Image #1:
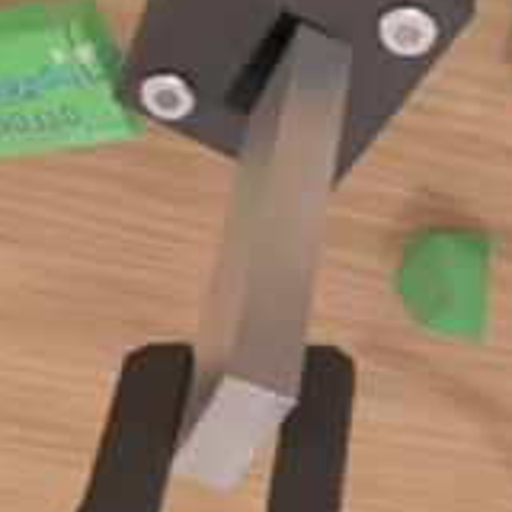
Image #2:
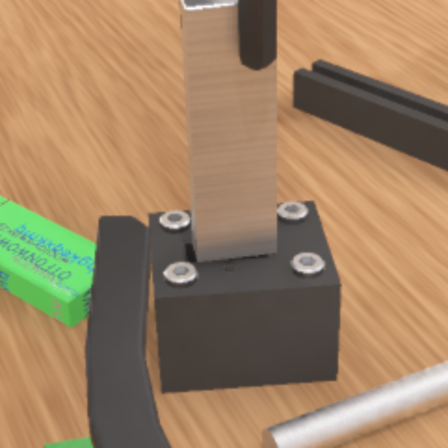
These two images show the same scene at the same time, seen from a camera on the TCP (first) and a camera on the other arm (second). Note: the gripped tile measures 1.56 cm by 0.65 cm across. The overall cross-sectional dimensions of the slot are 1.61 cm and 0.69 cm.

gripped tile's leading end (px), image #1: (299, 83)
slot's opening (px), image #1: (277, 74)
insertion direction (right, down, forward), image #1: [0.05, -0.74, 0.68]
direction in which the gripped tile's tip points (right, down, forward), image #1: [0.05, -0.74, 0.68]
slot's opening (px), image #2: (226, 248)
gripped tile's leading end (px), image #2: (234, 248)
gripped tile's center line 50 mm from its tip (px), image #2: (228, 9)
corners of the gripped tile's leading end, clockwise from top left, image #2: (192, 244), (269, 235), (277, 253), (197, 263)
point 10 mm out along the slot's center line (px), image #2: (224, 206)
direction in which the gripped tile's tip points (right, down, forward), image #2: [0.06, 0.85, 0.53]
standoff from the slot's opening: 1 mm
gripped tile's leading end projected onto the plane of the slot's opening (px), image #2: (234, 254)
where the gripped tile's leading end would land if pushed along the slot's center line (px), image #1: (301, 76)
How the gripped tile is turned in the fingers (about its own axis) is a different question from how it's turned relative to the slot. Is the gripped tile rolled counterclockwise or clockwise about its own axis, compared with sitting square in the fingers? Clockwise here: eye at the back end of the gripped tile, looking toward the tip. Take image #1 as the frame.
clockwise
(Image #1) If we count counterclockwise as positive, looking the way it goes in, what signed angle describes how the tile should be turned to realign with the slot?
-5°
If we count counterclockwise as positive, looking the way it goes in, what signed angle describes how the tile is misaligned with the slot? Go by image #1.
5°
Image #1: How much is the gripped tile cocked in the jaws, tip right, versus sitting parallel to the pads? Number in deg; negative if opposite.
0
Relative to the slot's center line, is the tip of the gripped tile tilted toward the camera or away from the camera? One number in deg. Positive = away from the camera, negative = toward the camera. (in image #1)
0
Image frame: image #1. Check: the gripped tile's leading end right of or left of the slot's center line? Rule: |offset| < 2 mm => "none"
right
